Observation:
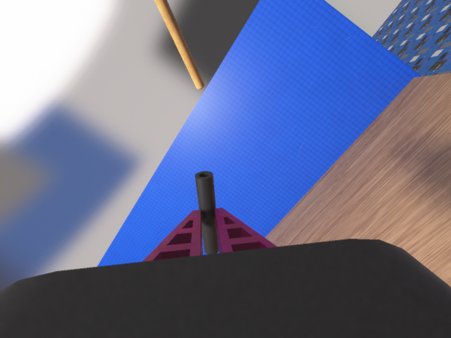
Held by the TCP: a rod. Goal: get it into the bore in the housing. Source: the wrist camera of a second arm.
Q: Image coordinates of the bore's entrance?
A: [203, 174]

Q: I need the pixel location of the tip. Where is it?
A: [201, 87]

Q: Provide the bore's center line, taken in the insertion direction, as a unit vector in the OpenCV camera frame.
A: [0.06, 0.91, 0.41]

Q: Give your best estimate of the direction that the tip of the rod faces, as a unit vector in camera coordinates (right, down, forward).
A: [0.32, 0.60, 0.74]

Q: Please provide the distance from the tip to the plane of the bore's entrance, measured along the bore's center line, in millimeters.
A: 41.2 mm

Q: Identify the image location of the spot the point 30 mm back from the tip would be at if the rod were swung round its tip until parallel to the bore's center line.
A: [193, 10]

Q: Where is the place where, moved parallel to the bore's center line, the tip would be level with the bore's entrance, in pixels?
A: [208, 168]

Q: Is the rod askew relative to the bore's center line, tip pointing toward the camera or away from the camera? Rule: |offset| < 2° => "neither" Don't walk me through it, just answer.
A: Away

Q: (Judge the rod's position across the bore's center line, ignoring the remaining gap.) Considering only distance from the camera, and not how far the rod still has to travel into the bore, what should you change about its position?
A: Move it closer to the camera

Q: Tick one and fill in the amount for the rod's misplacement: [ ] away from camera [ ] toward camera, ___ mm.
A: Away from camera, 7.2 mm

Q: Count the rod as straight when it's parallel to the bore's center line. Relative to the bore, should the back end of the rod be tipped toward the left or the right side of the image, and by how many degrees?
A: Toward the right side, 18.4 degrees
